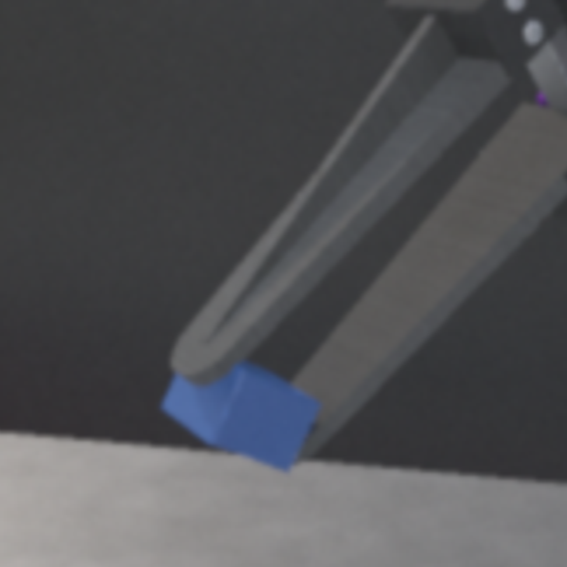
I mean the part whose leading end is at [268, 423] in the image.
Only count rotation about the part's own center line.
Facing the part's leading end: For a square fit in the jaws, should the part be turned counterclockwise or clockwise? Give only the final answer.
Clockwise
